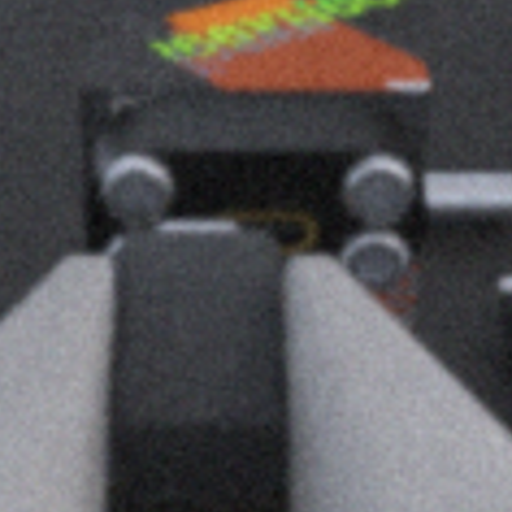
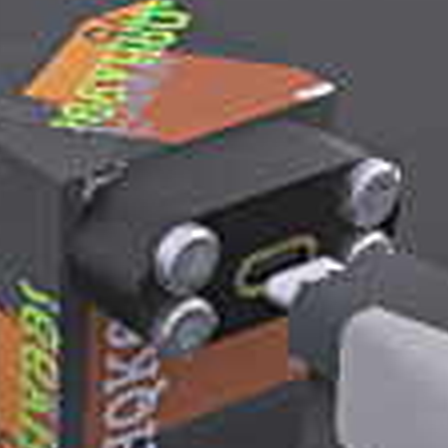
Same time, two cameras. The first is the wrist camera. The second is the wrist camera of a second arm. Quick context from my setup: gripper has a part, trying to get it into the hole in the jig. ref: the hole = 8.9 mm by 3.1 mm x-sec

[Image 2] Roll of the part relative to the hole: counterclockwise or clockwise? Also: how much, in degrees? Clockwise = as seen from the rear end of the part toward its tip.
0°
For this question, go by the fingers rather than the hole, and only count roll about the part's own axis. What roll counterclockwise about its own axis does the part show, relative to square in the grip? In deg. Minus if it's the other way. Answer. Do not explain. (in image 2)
0
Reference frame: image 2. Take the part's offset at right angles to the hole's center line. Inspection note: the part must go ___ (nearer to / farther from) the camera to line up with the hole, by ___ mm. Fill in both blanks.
Farther from, 9 mm
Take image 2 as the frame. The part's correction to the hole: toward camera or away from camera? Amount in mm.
Away from camera, 9 mm.
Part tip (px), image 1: (199, 234)
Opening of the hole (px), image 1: (264, 233)
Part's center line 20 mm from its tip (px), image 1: (198, 331)
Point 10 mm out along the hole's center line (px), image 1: (267, 280)
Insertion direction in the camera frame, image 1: [0.01, -0.53, 0.85]
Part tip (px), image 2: (297, 277)
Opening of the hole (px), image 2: (276, 265)
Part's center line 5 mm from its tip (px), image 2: (330, 295)
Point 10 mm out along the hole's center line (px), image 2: (337, 303)
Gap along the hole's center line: 11 mm
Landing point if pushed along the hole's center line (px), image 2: (229, 235)
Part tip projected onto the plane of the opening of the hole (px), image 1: (198, 182)
